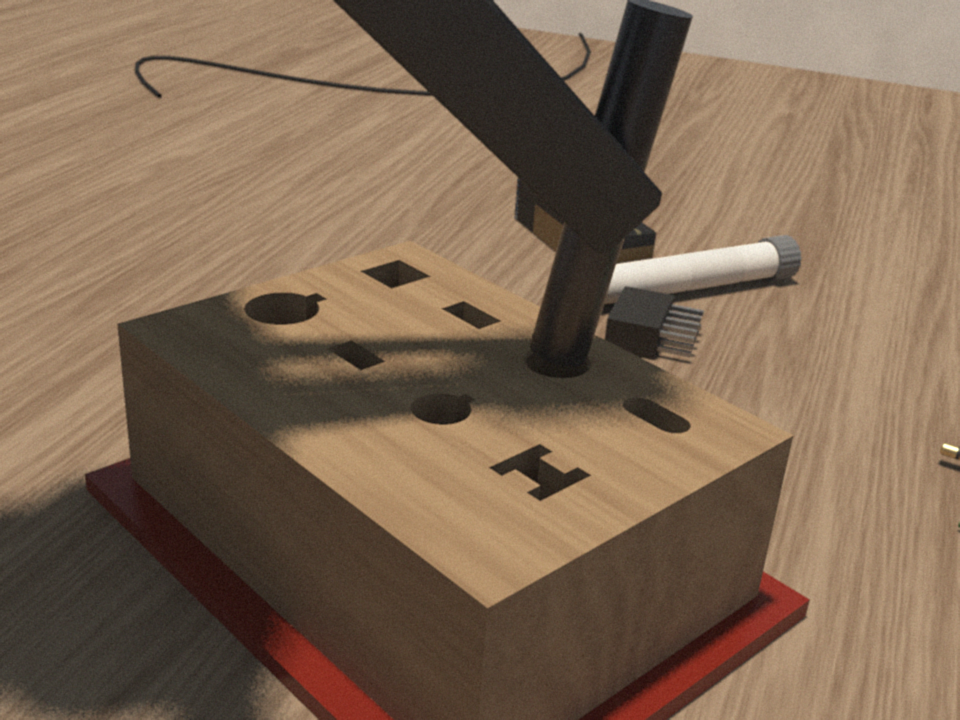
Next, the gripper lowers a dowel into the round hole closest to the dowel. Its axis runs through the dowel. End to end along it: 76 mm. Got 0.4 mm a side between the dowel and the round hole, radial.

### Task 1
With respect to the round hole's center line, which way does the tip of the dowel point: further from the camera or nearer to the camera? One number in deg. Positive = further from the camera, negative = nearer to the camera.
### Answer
-3
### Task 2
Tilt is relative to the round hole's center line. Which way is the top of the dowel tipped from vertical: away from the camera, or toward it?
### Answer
away
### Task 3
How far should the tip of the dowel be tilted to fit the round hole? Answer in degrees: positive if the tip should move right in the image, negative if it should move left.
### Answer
+10°
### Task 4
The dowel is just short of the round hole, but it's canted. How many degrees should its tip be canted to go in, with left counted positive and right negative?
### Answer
-10°
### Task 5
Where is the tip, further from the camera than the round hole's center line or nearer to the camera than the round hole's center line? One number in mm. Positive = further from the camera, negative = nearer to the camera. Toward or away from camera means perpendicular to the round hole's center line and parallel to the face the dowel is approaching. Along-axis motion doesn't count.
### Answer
0.0
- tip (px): [558, 352]
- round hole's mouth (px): [557, 361]
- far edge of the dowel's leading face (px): [559, 340]
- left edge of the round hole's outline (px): [526, 358]
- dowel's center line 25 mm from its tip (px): [588, 248]
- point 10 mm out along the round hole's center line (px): [561, 321]
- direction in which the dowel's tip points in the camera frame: [-0.23, 0.87, 0.43]
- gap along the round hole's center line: 2.4 mm
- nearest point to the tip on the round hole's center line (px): [558, 352]
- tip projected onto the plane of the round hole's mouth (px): [557, 361]
